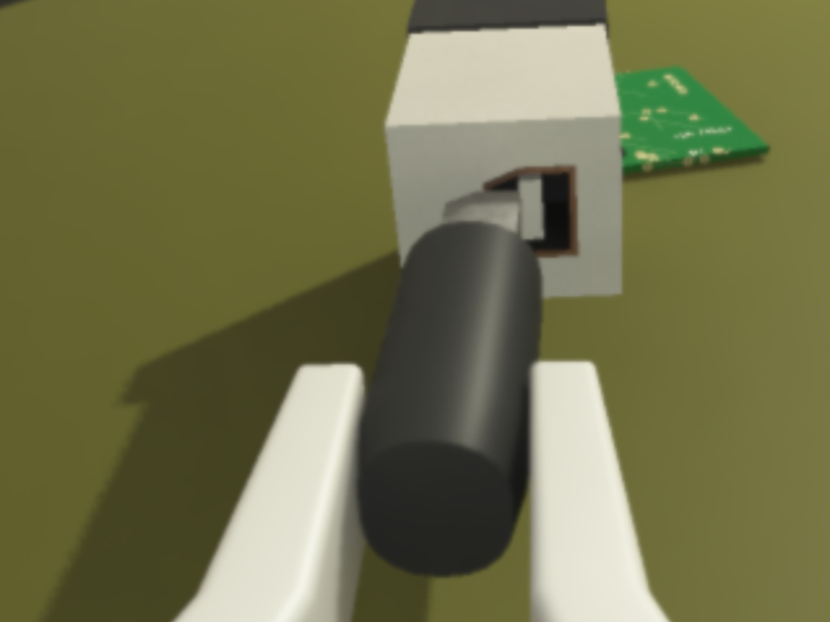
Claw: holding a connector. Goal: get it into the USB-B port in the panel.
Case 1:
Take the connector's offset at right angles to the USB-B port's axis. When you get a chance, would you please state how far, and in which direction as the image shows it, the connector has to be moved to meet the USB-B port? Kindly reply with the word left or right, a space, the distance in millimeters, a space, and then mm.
right 4.6 mm

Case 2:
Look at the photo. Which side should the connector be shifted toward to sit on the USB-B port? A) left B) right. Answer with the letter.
B

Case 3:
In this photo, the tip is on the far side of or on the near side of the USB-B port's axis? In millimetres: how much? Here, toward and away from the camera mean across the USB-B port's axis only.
0.4 mm to the far side

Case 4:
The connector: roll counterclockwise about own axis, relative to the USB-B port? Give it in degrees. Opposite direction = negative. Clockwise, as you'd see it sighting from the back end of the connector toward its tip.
-1.8

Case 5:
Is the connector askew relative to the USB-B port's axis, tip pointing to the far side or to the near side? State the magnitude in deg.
1.6° to the near side

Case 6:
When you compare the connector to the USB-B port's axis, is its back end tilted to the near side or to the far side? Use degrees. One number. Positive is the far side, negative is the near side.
1.6

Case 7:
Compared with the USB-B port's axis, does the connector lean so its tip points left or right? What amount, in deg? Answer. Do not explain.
2.7° right

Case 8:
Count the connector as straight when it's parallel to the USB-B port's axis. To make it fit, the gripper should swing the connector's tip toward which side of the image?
Left
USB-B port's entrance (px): (531, 213)
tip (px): (484, 228)
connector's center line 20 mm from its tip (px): (465, 336)
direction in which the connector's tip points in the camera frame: [0.04, -0.55, 0.83]
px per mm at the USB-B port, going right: 10.0
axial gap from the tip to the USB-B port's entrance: 3.0 mm
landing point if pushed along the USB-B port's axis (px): (485, 215)
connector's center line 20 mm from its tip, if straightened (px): (477, 331)
